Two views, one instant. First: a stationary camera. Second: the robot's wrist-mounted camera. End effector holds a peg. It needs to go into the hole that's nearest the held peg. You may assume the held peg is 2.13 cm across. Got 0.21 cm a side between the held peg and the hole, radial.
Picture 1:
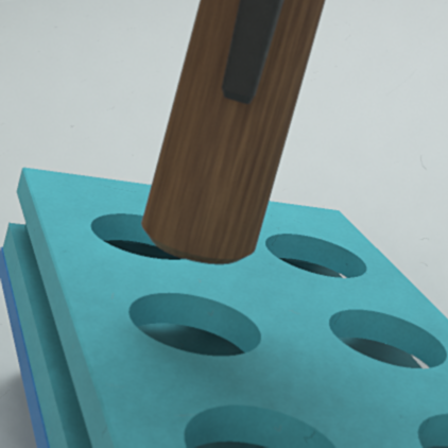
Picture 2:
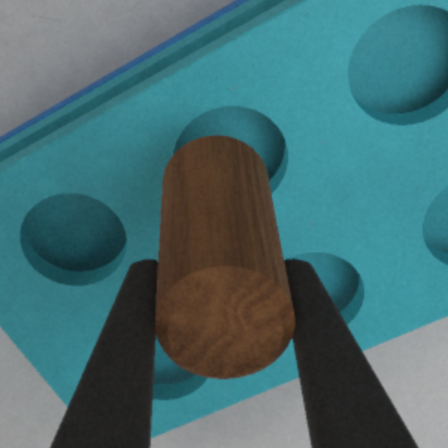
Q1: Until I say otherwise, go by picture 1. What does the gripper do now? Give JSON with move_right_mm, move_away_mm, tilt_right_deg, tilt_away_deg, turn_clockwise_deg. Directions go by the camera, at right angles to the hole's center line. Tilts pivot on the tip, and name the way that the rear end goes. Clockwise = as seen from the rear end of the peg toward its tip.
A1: {"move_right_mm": 3.7, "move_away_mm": 3.4, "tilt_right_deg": 0, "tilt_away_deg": 0, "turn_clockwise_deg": 0}
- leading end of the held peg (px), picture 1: x=196, y=244
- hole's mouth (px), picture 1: x=195, y=322
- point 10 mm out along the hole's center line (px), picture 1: x=209, y=274
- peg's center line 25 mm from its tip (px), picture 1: x=231, y=115
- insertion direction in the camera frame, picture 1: [-0.28, 0.95, 0.14]
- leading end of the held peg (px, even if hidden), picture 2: x=214, y=180
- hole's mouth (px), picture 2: x=230, y=160
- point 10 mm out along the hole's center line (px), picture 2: x=232, y=180
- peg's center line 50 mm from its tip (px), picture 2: x=224, y=325
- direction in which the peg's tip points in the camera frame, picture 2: [0.05, -0.53, 0.85]
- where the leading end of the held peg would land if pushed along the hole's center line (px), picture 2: x=212, y=147
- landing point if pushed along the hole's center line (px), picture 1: x=174, y=325

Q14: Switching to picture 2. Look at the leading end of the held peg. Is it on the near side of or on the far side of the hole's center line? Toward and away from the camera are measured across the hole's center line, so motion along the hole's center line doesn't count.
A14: near side

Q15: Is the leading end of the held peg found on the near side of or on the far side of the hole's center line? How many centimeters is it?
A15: near side, 0.4 cm
